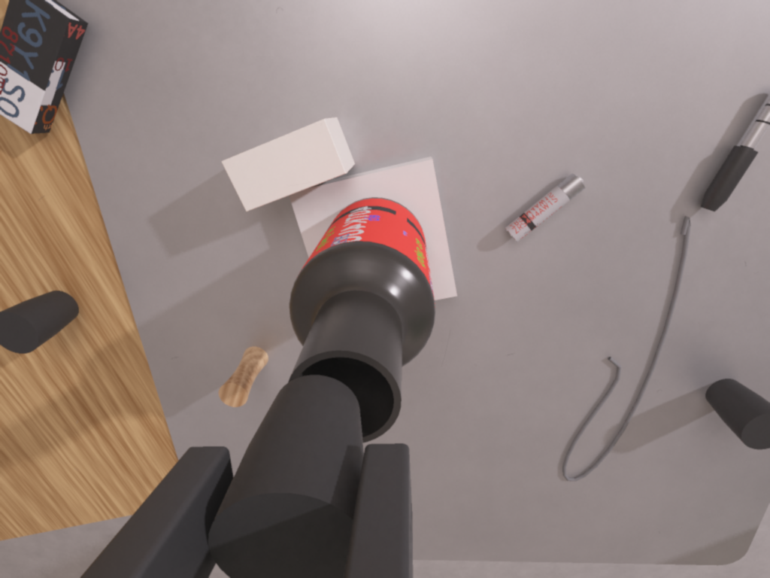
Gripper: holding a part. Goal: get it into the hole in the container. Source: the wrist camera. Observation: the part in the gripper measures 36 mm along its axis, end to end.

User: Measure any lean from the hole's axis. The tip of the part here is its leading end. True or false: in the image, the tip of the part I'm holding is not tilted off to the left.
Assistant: False
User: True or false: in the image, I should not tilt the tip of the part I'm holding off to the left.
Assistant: True
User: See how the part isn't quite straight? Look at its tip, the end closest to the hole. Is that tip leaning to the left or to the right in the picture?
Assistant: Left
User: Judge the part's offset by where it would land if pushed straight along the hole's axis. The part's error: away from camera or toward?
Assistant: Away from the camera.
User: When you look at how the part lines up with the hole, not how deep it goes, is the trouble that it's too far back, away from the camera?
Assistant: Yes
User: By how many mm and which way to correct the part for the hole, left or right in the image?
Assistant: 6.0 mm right
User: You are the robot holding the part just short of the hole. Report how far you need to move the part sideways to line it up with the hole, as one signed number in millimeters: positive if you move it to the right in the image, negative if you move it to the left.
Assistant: +6.0 mm
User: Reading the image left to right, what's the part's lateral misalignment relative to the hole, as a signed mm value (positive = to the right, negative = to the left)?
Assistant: -6.0 mm
